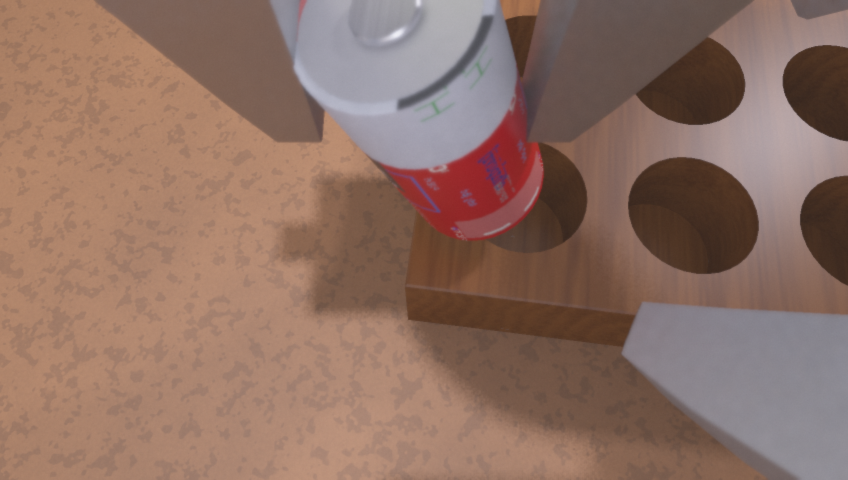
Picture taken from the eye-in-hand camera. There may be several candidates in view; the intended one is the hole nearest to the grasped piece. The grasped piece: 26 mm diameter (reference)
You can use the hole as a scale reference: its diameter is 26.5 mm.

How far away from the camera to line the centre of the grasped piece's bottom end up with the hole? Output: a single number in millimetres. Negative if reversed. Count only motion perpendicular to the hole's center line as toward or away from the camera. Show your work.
Leading end at (476, 177), hole at (523, 193)
Gap along the axis ≈ 7.6 mm
Pushed straight in, it lands at (473, 195)
Its miss has a component of 13.6 px towards the camera
Scale that way ≈ 4.28 px/mm
Offset = 13.6 / 4.28 = 3.2 mm
Final answer: 3.2

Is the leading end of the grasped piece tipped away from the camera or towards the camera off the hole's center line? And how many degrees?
away, 9°

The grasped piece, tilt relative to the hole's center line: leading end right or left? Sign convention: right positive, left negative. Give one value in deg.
15
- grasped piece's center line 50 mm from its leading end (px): (386, 14)
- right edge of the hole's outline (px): (586, 209)
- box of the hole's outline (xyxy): [460, 139, 587, 252]
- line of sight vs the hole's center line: 28°
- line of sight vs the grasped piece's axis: 26°
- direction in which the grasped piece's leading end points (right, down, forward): [0.29, 0.29, 0.91]
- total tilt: 18°
